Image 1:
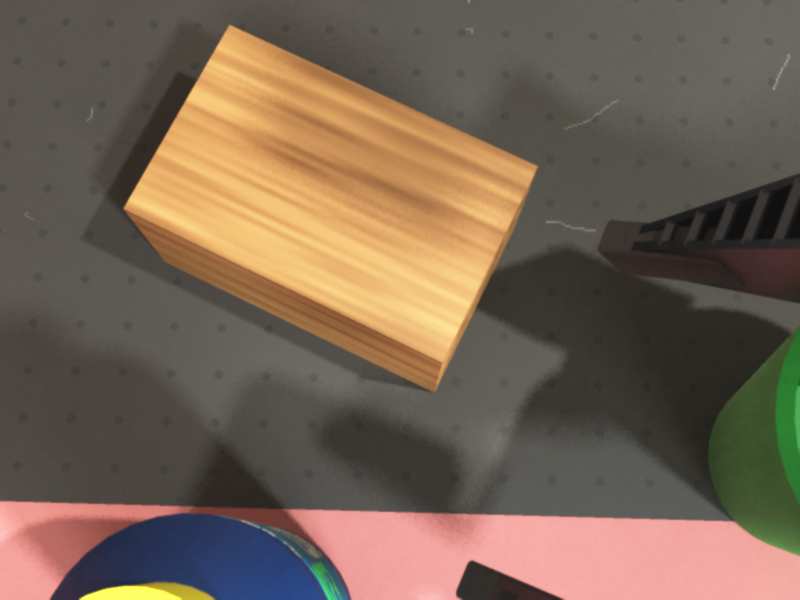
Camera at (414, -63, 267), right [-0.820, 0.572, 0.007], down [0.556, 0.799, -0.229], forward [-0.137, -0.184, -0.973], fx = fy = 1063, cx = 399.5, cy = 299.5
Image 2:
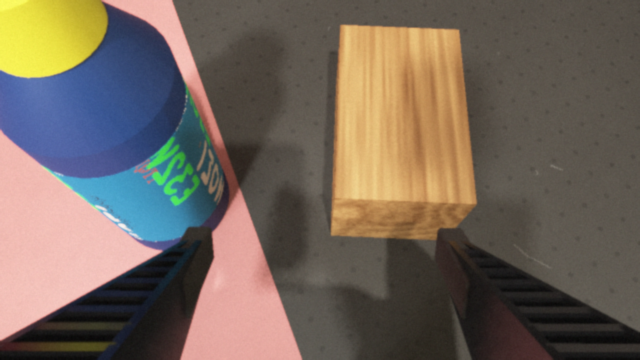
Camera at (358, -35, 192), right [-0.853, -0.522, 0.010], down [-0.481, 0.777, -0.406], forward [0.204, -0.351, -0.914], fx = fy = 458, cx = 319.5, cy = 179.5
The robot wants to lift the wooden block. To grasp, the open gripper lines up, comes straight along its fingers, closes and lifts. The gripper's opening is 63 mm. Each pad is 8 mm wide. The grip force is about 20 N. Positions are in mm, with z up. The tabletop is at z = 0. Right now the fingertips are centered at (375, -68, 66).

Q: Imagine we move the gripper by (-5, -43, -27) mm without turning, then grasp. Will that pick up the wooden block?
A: Yes

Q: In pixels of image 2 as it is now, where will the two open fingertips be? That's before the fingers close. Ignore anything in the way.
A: (310, 175) and (480, 176)

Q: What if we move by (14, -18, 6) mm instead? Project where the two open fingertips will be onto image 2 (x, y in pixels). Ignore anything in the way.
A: (207, 160) and (422, 161)

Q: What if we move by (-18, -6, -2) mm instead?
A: (281, 259) and (502, 260)

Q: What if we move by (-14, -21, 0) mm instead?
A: (294, 208) and (509, 209)

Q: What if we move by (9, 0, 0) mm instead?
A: (188, 227) and (407, 228)

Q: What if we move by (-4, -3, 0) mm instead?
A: (231, 240) and (452, 241)
